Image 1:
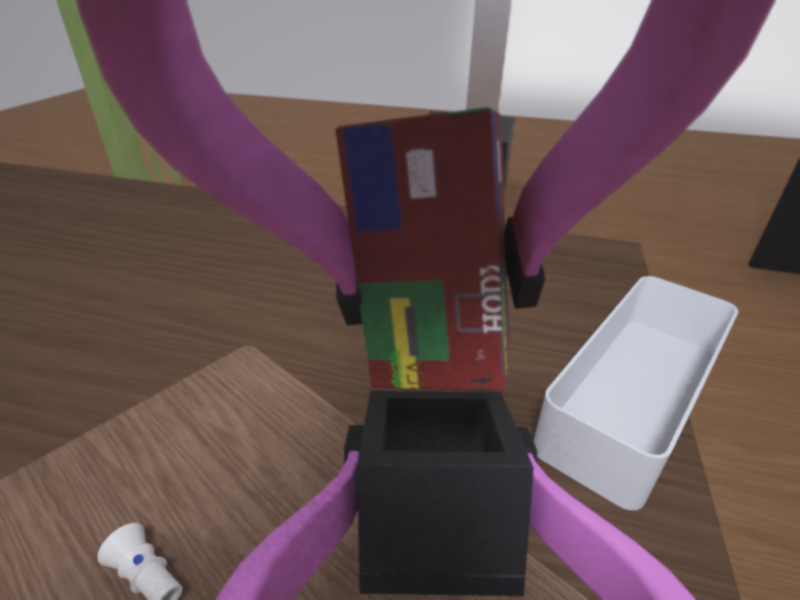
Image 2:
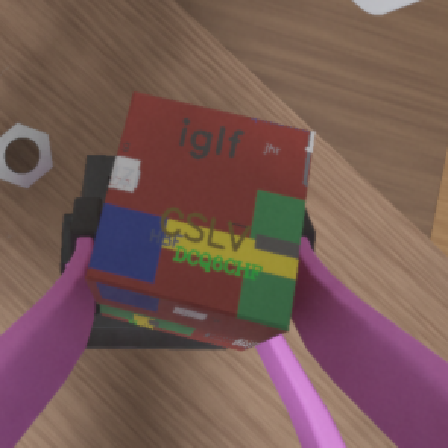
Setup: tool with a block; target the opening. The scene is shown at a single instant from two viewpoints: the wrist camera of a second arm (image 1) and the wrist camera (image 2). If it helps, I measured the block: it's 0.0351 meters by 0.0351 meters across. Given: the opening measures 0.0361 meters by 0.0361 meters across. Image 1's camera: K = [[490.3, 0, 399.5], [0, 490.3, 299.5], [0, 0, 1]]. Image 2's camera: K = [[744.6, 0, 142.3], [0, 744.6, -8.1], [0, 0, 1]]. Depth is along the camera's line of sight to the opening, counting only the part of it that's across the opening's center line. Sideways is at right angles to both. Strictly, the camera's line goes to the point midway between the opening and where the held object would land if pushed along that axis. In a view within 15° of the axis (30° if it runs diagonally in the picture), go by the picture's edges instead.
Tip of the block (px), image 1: [446, 361]
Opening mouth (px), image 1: [439, 422]
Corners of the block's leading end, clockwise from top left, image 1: [404, 338], [508, 338], [502, 391], [374, 388]
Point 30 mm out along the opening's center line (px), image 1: [441, 335]
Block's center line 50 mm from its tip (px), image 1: [431, 187]
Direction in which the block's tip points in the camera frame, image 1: [0.11, 0.95, 0.30]
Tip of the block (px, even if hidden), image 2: [185, 261]
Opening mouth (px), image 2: [167, 237]
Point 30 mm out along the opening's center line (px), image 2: [183, 207]
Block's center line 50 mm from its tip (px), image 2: [199, 220]
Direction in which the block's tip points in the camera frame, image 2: [0.00, 0.48, 0.88]
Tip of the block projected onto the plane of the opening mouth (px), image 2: [171, 282]
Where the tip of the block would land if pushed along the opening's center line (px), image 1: [444, 442]
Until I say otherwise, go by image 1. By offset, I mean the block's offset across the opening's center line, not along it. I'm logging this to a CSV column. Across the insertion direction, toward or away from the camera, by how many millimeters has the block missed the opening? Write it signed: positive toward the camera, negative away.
12.5
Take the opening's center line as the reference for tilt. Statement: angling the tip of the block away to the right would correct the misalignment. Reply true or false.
false
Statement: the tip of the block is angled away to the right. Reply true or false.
true
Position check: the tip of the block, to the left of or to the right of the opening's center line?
Right
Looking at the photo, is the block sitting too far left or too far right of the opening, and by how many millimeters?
Too far right, 1.6 mm
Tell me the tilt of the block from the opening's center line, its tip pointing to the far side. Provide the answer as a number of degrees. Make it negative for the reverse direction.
+5
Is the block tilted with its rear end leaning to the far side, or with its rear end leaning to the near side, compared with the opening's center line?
Near side
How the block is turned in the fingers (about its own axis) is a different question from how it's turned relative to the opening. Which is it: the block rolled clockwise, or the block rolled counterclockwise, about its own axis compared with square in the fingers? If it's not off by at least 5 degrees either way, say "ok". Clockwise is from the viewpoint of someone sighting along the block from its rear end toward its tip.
Clockwise
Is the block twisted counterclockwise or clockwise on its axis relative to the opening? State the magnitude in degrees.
Clockwise, 14 degrees
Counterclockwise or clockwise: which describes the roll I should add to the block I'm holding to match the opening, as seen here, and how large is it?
Counterclockwise, 14°.
